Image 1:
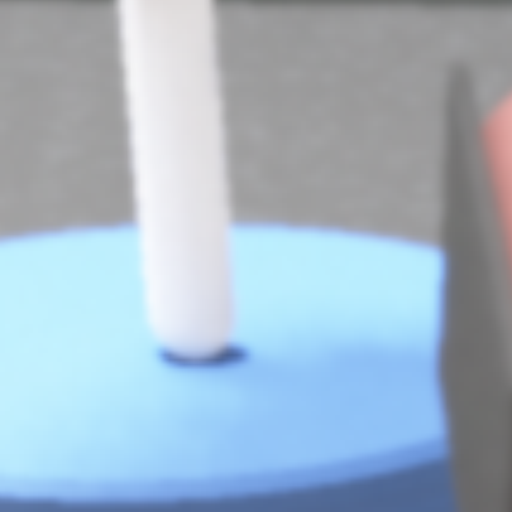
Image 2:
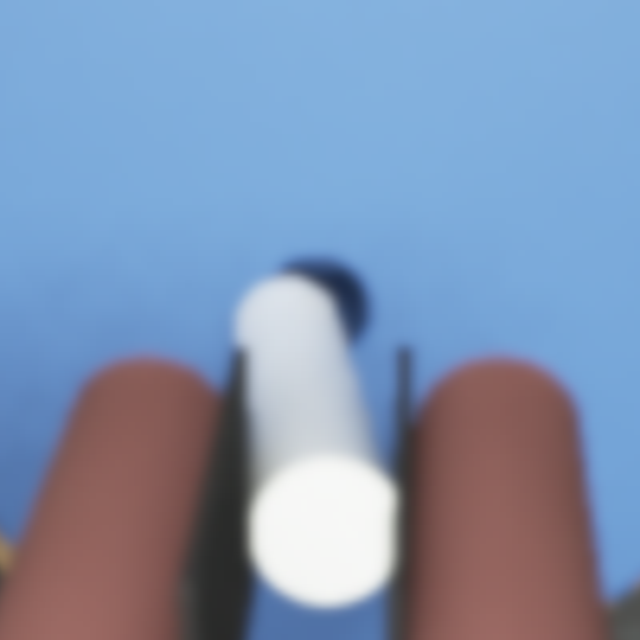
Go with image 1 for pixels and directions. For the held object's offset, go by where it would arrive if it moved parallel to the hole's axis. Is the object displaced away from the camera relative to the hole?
No
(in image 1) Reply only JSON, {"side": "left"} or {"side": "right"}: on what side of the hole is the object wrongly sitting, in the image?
{"side": "left"}
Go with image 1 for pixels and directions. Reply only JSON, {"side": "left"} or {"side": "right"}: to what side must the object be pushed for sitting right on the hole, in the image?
{"side": "right"}
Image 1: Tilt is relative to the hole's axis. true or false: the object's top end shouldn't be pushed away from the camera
true
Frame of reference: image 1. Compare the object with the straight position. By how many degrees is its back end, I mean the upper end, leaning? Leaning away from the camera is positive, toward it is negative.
+6.6°
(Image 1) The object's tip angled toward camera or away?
toward
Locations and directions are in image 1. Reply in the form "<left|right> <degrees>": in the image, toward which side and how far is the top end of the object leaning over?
left 3.3
